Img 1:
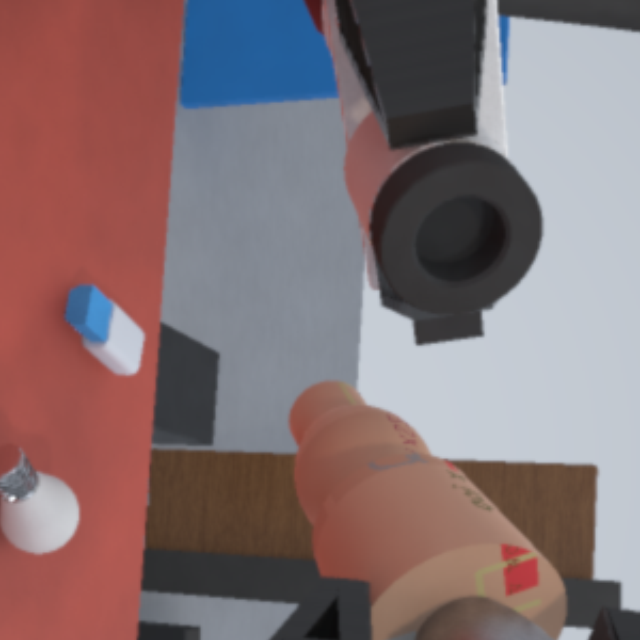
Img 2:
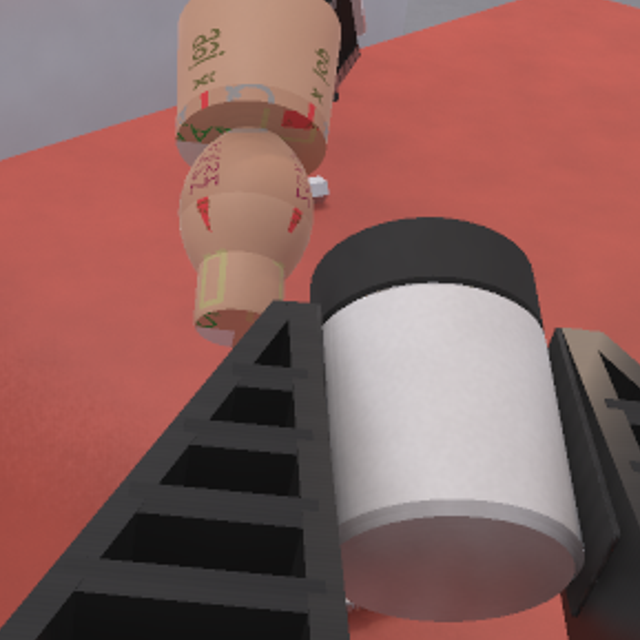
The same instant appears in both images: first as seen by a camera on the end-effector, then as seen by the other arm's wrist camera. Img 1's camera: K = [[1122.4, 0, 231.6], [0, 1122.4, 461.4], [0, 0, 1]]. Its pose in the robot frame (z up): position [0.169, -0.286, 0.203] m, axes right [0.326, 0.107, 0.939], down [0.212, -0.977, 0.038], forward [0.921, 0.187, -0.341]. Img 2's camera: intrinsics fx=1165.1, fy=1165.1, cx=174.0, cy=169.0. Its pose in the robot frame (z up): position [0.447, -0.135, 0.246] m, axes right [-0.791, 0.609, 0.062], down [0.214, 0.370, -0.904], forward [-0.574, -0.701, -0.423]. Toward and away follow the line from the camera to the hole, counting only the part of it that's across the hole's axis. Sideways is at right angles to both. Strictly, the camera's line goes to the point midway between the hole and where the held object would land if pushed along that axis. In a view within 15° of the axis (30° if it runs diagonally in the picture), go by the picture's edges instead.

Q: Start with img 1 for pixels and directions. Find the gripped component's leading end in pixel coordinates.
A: [325, 413]

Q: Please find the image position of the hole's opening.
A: [461, 242]

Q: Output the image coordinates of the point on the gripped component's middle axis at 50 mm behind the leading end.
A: [438, 599]

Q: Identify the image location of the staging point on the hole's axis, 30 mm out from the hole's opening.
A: [513, 330]

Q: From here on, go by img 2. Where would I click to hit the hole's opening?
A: [420, 286]

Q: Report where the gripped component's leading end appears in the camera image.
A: [237, 329]

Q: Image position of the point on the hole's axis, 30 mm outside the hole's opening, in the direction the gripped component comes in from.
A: [403, 117]

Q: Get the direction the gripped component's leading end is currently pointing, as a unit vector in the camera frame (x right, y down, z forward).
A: [-0.10, 0.82, -0.56]

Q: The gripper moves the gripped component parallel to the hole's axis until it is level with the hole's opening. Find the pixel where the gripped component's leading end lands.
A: [235, 391]

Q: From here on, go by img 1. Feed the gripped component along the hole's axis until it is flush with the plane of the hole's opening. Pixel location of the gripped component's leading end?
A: [316, 380]

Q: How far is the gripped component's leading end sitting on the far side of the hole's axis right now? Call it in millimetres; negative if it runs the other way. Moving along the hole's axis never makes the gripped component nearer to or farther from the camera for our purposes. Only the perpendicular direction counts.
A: +14.0

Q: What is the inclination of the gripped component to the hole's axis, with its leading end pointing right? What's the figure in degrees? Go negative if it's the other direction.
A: -9

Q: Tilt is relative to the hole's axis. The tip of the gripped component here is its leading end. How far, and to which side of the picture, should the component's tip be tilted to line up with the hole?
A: 9° to the right

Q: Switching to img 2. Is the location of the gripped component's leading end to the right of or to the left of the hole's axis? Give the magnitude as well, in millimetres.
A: left, 24.6 mm

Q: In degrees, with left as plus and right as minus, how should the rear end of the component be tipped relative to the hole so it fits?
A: +3°

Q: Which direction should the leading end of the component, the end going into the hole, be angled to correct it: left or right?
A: right
